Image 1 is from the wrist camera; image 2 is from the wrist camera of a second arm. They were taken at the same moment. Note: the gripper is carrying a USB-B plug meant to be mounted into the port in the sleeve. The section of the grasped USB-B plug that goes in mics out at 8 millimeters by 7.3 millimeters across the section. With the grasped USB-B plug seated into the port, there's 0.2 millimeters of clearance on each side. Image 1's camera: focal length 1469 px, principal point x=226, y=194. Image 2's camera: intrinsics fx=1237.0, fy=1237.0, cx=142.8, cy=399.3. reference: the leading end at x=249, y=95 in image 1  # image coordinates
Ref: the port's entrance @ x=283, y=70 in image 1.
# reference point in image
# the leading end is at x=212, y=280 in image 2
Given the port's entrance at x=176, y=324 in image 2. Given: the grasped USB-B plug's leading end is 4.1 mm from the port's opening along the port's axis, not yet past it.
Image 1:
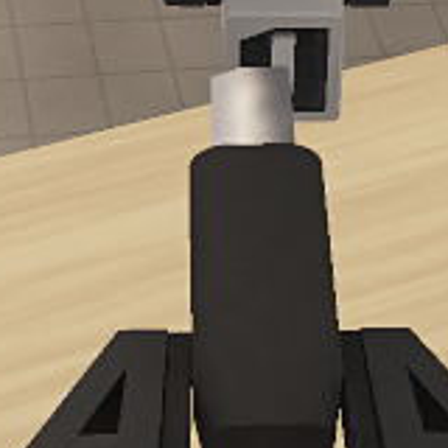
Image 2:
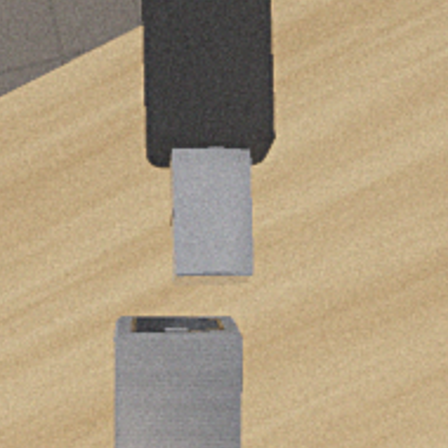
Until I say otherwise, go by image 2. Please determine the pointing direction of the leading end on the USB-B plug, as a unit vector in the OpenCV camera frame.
[0.03, 1.00, -0.03]

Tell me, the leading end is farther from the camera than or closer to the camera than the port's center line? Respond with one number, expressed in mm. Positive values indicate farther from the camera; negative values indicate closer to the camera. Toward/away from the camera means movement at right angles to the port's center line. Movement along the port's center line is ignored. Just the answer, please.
0.6

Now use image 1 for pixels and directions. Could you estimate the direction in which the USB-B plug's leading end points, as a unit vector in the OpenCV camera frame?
[-0.03, -0.75, 0.66]

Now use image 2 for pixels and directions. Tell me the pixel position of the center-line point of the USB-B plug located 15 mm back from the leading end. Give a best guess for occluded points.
x=208, y=123

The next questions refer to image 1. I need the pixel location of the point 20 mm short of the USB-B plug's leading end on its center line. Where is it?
x=258, y=257

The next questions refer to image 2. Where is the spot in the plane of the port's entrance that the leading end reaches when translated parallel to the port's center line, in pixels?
x=212, y=323

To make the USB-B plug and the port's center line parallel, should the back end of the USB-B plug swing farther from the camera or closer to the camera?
closer

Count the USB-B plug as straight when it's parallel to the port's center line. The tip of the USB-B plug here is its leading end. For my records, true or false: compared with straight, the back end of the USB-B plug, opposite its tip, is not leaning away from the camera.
False

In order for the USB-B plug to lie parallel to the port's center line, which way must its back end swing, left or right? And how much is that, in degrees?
2° right

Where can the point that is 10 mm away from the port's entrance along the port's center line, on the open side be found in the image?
x=177, y=218

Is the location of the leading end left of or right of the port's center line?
right

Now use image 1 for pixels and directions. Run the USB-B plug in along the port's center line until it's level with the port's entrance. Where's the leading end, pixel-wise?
x=248, y=73

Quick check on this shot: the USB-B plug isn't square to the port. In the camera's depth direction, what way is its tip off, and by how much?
Toward the camera, 14°

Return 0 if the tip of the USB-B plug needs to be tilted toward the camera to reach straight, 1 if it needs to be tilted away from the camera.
1
